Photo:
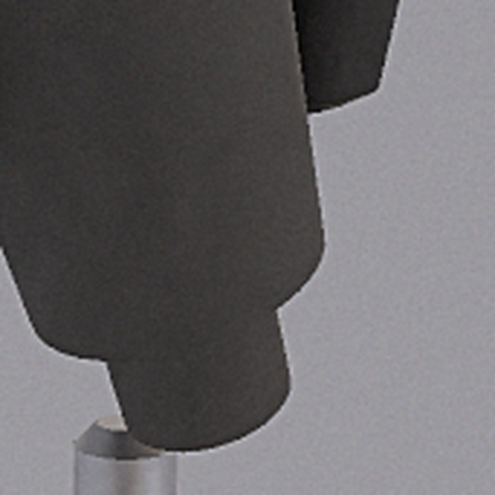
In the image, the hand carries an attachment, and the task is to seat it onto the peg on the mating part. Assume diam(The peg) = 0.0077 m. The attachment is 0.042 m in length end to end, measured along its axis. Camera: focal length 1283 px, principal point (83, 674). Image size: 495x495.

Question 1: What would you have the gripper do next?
Tilt the attachment's tail end 15° right and 18° away from the camera, pivoting on its leading end. Move the attachment 6 mm left and 3 mm away from the camera. Then push it straight on.
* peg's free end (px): (126, 421)
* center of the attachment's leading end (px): (207, 402)
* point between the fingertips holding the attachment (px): (85, 125)
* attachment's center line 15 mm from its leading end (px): (154, 200)
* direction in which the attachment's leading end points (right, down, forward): [0.28, 0.68, 0.67]
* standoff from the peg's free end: 2 mm
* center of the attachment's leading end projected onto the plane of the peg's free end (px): (206, 435)
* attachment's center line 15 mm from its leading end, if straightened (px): (216, 170)
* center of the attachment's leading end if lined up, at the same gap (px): (126, 389)
